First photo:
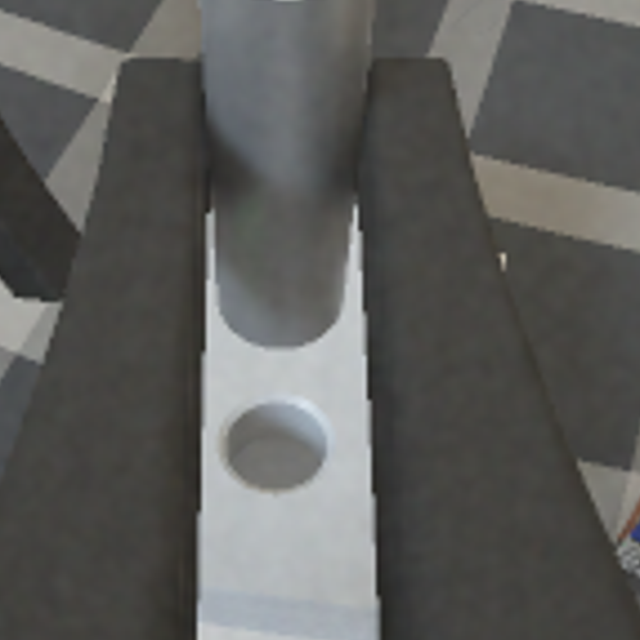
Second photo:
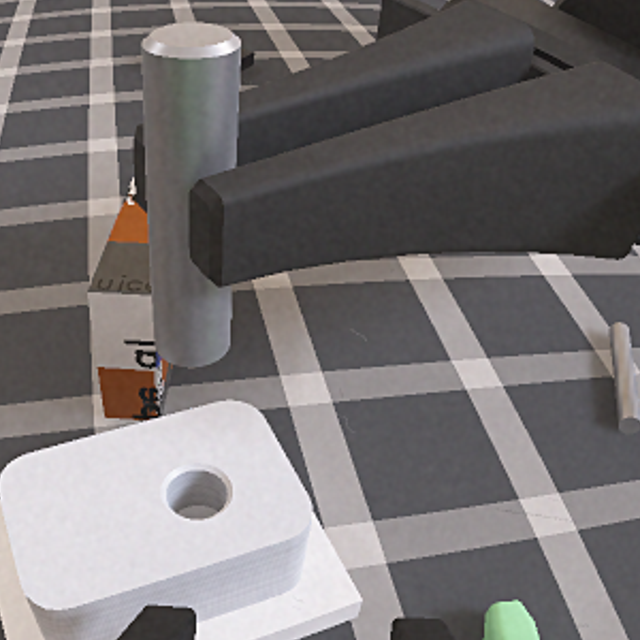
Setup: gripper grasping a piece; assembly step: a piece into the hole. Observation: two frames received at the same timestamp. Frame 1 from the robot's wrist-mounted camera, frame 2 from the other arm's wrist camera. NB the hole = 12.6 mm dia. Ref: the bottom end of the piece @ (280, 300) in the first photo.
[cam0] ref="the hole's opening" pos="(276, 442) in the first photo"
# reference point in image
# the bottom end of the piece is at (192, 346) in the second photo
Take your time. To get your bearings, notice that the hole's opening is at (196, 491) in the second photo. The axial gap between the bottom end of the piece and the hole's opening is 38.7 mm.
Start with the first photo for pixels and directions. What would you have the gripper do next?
It's lined up and straight, so slide it straight in.
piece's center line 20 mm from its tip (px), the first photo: (282, 191)
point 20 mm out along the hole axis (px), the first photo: (277, 378)
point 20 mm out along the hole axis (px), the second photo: (194, 424)
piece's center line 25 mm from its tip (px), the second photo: (190, 216)
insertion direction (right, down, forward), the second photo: [-0.07, 0.65, 0.76]
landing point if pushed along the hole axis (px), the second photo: (196, 490)
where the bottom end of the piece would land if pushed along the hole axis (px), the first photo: (276, 442)
